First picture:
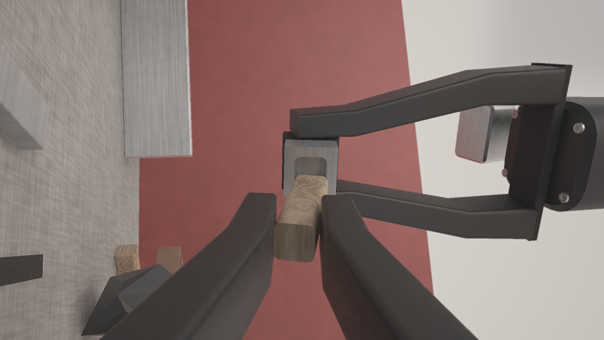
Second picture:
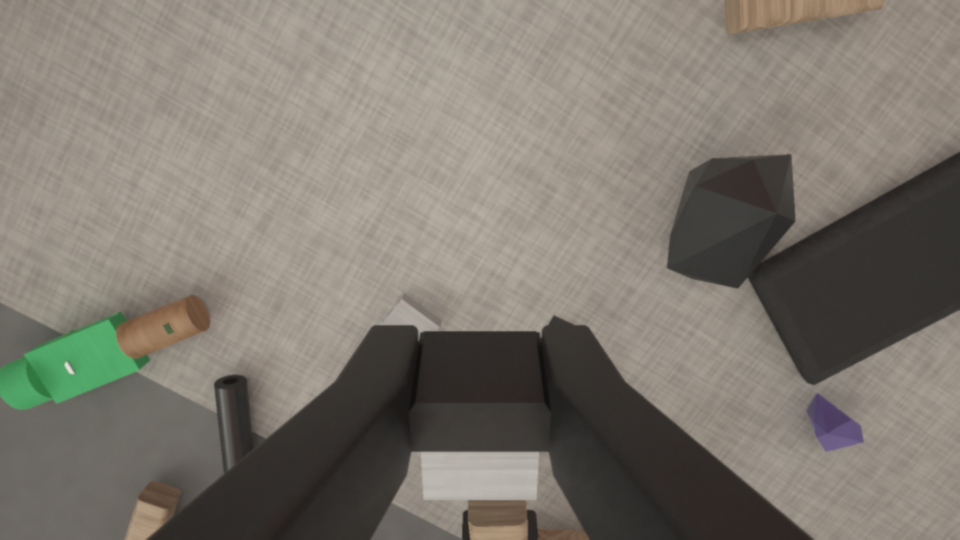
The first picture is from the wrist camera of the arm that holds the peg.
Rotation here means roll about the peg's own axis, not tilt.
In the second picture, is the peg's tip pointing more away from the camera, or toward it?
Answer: toward
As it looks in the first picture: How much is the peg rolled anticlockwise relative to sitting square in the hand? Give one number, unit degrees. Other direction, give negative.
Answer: 0
